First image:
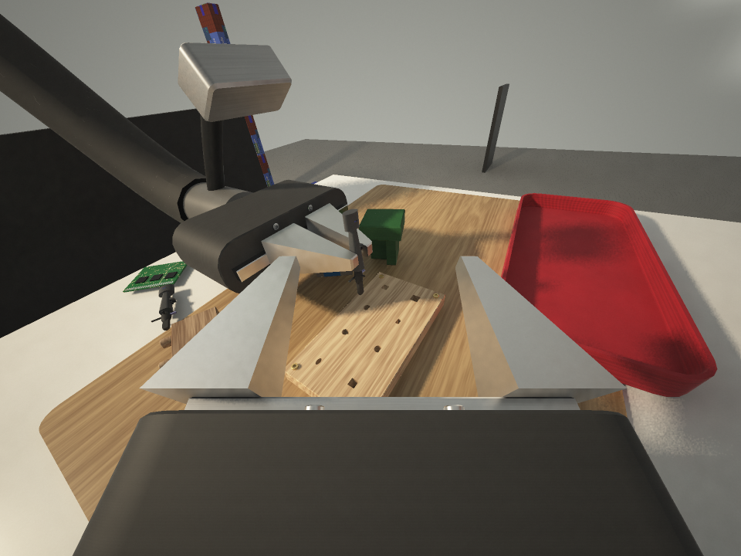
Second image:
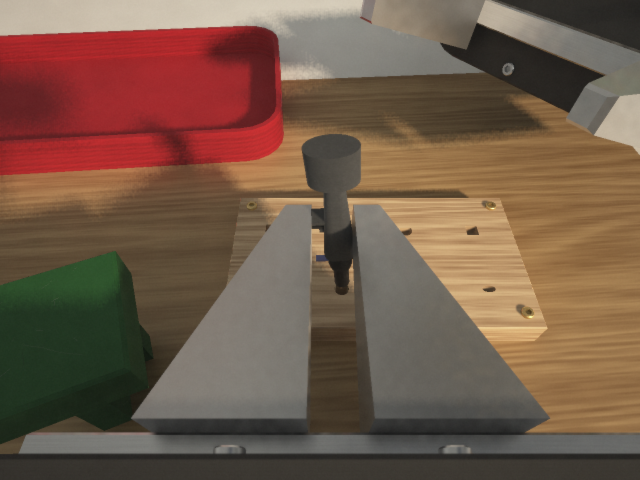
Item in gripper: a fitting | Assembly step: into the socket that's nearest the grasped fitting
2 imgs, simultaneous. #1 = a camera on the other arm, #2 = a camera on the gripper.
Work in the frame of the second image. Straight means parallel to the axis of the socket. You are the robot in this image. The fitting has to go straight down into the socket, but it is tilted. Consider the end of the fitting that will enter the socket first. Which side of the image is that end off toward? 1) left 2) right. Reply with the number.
2
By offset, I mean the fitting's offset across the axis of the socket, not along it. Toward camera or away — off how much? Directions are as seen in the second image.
5 mm toward the camera.
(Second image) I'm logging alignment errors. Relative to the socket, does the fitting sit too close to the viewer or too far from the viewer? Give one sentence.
It sits too close to the viewer.
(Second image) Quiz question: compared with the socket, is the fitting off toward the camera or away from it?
Toward it
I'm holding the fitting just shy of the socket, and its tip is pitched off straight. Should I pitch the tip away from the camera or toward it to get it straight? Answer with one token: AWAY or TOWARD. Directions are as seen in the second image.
TOWARD
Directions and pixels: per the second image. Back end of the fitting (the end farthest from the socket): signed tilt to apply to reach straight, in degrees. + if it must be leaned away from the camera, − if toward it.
5°
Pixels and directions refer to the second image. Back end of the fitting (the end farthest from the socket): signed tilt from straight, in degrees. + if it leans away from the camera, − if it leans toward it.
-5°
